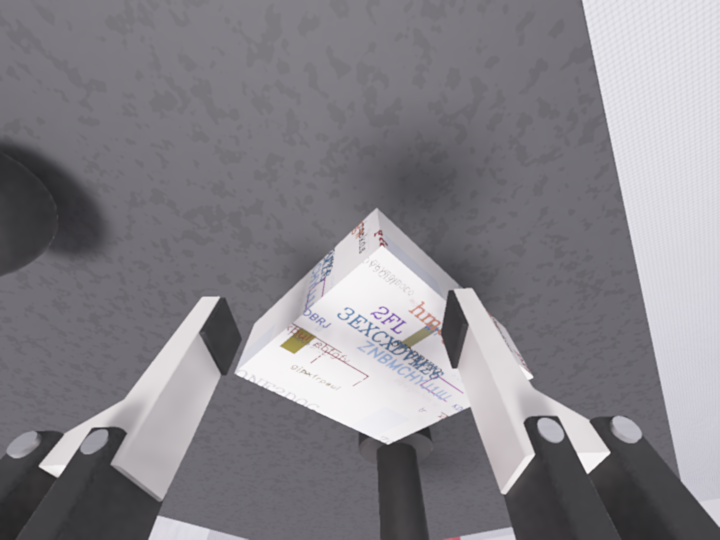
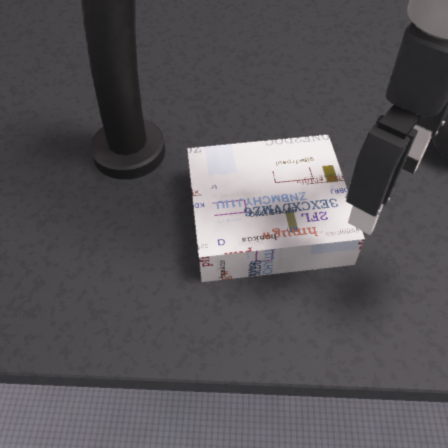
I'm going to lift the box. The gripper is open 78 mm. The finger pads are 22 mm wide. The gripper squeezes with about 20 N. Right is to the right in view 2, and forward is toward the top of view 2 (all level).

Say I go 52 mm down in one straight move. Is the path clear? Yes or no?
Yes
